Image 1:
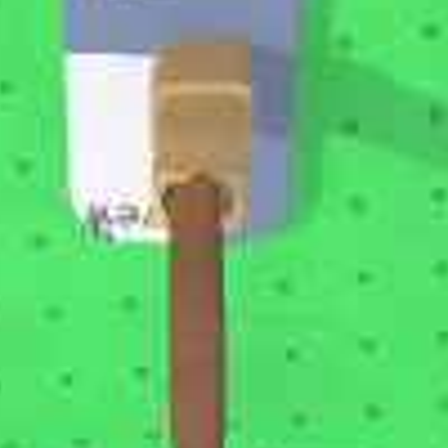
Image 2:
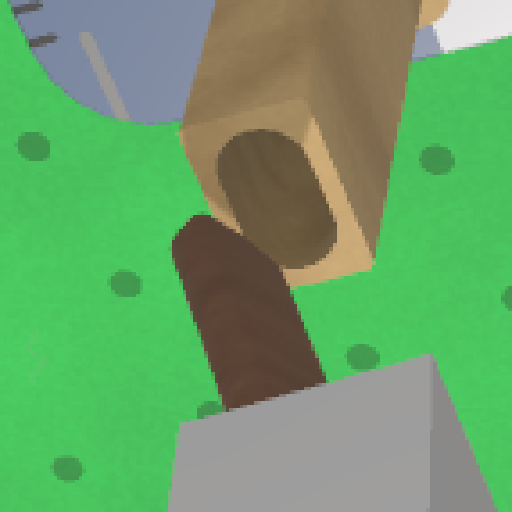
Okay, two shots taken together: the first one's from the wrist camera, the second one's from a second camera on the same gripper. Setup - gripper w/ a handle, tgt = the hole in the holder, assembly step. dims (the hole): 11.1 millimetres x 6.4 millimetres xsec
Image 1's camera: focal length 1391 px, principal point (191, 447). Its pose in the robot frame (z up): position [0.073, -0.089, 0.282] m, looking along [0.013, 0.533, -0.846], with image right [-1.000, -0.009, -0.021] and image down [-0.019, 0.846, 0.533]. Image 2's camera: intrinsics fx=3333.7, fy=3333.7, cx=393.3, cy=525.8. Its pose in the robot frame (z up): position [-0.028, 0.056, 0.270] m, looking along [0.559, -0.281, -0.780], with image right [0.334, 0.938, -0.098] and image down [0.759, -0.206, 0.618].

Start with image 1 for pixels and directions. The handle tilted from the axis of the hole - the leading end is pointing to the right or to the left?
Left

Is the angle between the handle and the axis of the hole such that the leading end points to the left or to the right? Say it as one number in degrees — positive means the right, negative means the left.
-2

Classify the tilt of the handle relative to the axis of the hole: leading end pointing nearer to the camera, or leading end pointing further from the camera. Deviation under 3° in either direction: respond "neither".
Nearer

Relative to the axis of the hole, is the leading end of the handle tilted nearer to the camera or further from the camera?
Nearer

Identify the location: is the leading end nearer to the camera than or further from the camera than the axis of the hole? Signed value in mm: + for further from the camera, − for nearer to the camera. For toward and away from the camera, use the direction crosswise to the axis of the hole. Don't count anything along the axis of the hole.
-4

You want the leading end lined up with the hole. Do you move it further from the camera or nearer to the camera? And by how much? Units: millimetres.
Further, 4 mm

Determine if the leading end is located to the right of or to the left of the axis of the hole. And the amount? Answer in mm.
Left, 1 mm

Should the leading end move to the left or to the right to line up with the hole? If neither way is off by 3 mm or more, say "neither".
neither

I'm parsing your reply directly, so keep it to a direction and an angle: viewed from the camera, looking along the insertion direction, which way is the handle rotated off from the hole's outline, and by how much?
counterclockwise 32°

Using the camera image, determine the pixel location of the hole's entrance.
(197, 200)

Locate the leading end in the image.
(194, 181)

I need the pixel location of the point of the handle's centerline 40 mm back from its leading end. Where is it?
(197, 386)

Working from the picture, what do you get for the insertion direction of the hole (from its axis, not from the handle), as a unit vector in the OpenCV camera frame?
[0.02, -0.53, 0.85]

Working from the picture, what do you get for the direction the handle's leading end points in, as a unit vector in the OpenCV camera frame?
[-0.01, -0.78, 0.63]

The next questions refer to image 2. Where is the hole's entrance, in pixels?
(277, 200)

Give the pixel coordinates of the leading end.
(218, 239)

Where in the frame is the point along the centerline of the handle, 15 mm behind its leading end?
(256, 341)

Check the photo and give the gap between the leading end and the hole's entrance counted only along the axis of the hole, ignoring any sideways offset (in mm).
2 mm

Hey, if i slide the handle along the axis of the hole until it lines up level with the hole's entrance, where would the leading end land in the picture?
(223, 219)

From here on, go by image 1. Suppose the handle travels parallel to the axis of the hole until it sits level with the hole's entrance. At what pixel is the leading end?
(194, 175)

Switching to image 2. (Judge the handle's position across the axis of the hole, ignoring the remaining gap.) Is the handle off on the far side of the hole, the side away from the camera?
Yes

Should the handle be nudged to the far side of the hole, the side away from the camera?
No
